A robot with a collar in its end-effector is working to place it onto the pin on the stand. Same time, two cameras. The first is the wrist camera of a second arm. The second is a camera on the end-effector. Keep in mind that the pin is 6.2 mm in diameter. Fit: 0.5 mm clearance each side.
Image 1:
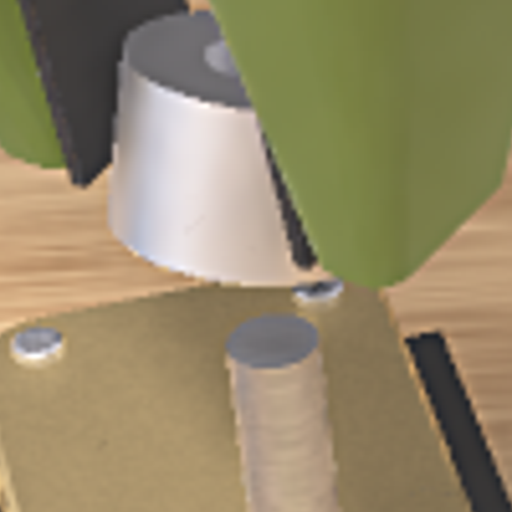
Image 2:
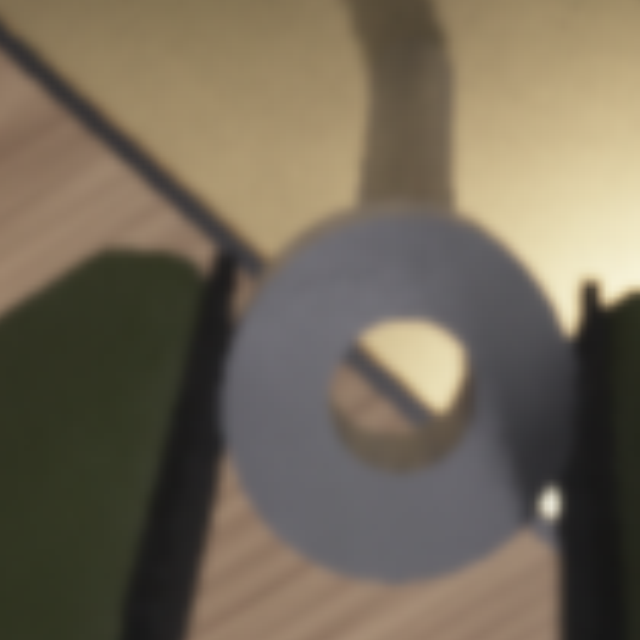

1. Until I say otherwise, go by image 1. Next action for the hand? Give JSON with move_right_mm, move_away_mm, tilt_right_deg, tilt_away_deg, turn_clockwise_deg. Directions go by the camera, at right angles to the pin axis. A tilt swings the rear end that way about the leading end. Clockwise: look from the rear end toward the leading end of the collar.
{"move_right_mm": 1.2, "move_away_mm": 1.0, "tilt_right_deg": -13, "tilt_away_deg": -10, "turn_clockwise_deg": 0}
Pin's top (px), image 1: [272, 341]
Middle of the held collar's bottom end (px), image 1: [240, 231]
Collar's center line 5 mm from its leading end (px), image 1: [248, 161]
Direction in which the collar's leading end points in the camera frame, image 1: [-0.10, 0.89, 0.44]
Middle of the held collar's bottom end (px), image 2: [393, 364]
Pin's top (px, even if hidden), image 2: [402, 269]
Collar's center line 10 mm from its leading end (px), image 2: [401, 391]
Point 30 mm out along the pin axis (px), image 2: [389, 515]
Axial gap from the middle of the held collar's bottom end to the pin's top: 9.8 mm
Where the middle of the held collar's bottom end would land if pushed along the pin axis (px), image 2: [397, 294]
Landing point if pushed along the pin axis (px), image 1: [256, 352]
